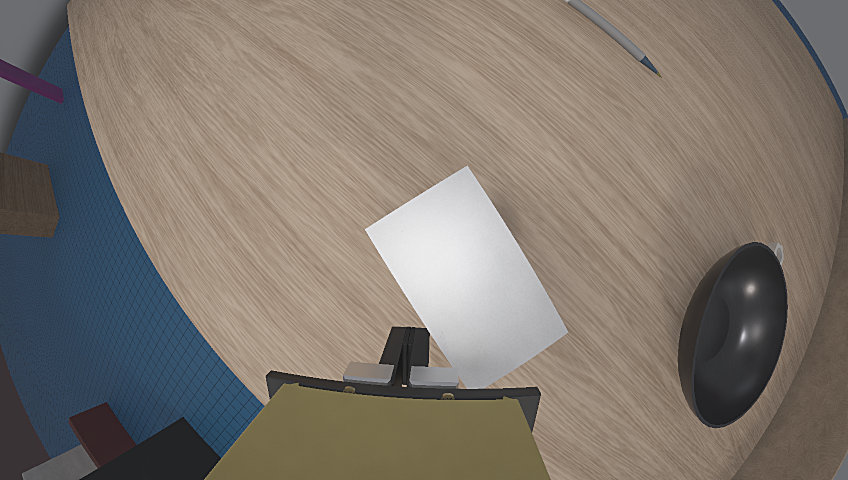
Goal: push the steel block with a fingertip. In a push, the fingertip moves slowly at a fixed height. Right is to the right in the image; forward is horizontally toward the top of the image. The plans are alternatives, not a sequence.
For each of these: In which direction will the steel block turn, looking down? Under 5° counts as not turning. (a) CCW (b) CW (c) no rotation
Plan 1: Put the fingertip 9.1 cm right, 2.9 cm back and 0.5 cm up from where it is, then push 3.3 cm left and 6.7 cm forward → a
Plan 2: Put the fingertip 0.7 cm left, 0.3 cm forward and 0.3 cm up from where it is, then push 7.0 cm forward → b
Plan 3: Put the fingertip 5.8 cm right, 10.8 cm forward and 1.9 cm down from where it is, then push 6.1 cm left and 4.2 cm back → a
